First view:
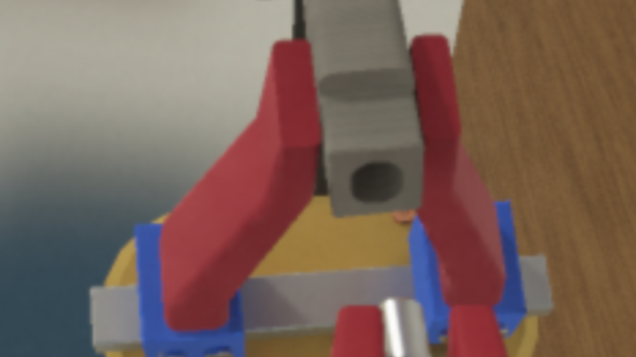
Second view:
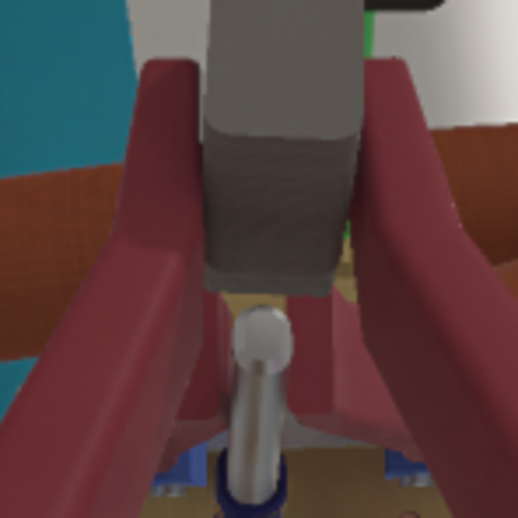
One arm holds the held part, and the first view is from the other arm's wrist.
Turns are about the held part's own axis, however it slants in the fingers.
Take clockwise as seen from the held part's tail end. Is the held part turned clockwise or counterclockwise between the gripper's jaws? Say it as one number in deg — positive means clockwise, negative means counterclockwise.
4
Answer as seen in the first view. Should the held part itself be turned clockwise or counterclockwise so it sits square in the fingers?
clockwise
